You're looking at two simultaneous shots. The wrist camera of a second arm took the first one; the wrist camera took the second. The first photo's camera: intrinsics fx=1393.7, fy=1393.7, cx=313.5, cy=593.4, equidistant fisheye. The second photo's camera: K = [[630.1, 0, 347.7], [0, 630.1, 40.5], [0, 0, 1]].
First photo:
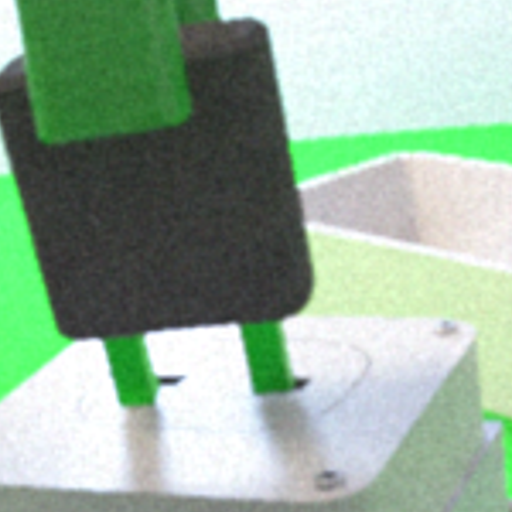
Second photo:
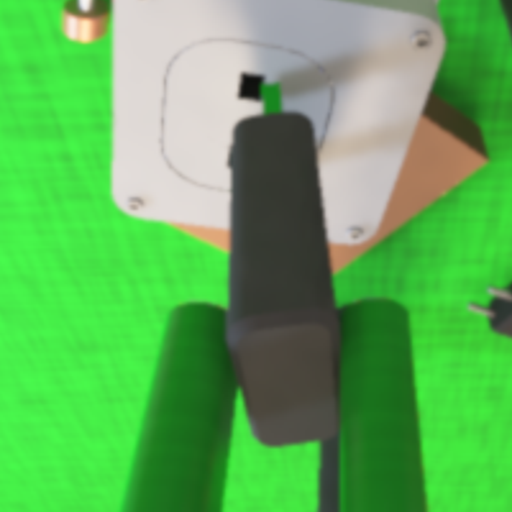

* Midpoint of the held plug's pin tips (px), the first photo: (206, 395)
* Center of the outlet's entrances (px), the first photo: (223, 381)
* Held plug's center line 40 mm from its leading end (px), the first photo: (151, 161)
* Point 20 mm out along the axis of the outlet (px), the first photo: (203, 265)
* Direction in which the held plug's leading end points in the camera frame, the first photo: [0.16, 0.78, 0.61]
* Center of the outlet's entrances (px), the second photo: (245, 124)
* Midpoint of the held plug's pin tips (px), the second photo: (276, 129)
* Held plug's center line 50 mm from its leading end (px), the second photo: (288, 341)
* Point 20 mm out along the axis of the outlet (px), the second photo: (232, 191)
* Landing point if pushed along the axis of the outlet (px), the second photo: (276, 127)
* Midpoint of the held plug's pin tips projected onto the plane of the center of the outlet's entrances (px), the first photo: (207, 399)
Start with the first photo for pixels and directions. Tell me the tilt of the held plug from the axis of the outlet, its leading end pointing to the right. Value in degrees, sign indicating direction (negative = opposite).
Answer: +3
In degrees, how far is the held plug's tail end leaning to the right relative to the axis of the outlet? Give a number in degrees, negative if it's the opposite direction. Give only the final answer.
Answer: -3
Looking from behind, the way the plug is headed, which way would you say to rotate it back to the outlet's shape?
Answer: Clockwise.
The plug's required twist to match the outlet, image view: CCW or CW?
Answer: CW
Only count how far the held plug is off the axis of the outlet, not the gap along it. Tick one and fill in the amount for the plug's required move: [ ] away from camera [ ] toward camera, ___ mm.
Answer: Away from camera, 6.5 mm
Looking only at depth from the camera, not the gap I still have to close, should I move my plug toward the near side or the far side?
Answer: Toward the far side.
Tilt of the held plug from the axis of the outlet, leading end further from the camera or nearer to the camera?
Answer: Further
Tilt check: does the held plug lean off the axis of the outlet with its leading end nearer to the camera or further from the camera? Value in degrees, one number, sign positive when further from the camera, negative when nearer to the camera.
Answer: +6
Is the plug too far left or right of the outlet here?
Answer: left
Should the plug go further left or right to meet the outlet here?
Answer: right
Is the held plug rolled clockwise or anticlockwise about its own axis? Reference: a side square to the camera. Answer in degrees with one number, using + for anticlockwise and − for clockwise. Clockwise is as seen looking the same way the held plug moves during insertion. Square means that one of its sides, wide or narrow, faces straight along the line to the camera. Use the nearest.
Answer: -17
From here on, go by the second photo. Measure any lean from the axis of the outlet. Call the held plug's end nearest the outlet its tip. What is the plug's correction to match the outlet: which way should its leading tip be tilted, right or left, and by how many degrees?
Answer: Right, 7 degrees
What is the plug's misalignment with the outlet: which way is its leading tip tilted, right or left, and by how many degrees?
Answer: Left, 7 degrees
